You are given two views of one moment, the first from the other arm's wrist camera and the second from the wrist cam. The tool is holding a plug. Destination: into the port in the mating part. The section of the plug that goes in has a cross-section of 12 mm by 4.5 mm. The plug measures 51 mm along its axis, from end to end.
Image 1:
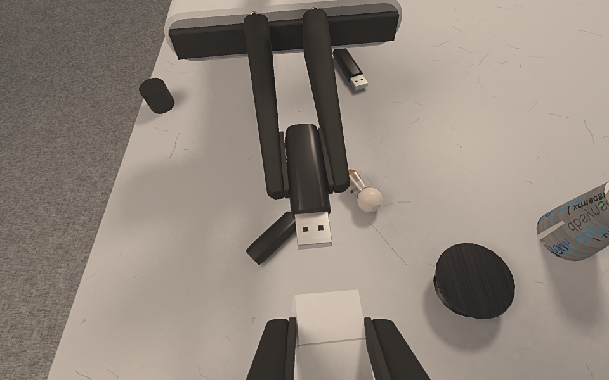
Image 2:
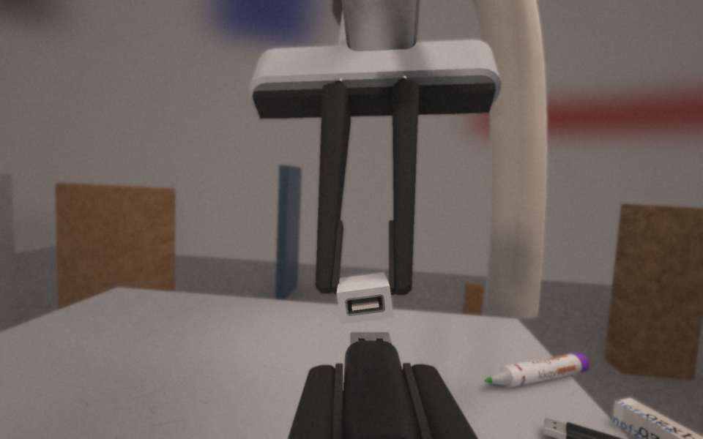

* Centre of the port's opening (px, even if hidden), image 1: (323, 295)
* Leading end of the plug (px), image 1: (314, 246)
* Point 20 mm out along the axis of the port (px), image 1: (316, 234)
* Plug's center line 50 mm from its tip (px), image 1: (301, 132)
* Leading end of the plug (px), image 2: (369, 339)
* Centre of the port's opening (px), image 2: (365, 305)
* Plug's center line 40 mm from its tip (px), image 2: (378, 419)
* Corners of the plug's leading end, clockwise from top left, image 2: (350, 331), (389, 332), (389, 346), (350, 346)
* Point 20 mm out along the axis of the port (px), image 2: (367, 324)
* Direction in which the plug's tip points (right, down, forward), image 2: [0.00, -0.07, 1.00]
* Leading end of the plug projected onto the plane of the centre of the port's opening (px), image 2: (367, 320)
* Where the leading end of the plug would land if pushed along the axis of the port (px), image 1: (320, 298)
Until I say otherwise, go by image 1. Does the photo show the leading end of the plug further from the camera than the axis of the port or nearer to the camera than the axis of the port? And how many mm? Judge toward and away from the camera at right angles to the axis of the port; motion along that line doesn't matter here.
Further, 5.3 mm
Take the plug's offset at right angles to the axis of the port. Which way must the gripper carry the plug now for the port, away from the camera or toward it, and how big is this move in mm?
Toward the camera, 5.3 mm.
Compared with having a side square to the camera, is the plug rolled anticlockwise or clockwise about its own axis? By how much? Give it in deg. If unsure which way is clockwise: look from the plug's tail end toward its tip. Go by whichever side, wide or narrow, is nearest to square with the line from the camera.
Anticlockwise, 3 degrees
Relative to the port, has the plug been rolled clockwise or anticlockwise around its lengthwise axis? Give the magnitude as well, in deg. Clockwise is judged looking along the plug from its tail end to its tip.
Clockwise, 8 degrees
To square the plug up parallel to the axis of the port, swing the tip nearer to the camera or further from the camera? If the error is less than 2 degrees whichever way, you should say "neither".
neither
